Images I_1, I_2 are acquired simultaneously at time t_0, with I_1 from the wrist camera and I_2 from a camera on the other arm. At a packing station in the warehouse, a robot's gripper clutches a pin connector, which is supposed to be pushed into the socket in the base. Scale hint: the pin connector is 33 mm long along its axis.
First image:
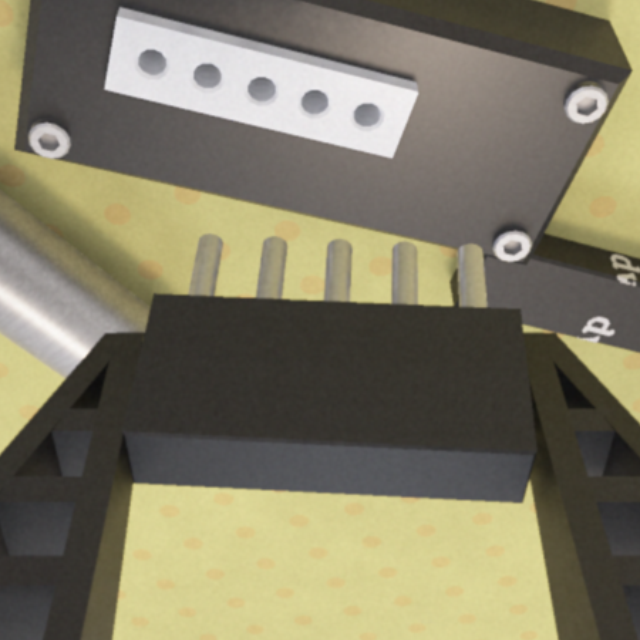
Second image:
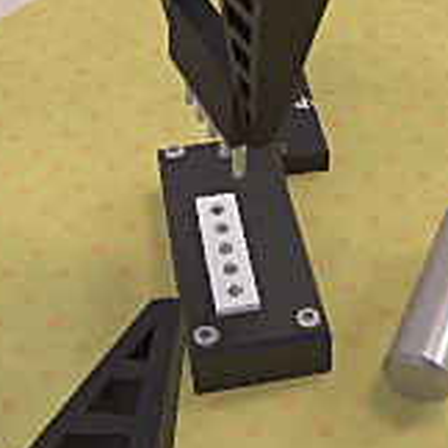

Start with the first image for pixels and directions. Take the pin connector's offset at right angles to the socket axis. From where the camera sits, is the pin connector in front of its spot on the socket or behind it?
behind

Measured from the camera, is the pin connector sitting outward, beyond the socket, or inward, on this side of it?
Outward

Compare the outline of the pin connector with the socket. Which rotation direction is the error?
Counterclockwise

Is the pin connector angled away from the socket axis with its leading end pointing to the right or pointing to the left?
Right

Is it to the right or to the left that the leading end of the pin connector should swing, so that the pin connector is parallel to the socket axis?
Left

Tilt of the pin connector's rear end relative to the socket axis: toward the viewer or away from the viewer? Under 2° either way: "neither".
Away
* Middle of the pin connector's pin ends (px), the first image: (339, 248)
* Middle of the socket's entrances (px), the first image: (261, 90)
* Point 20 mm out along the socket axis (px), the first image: (256, 169)
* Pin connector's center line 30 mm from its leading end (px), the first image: (328, 444)
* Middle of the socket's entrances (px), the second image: (225, 247)
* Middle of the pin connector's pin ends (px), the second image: (212, 135)
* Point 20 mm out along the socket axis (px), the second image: (220, 196)
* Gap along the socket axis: 32.1 mm
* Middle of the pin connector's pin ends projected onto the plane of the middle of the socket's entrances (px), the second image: (220, 220)
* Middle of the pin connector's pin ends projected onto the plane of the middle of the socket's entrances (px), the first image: (334, 110)
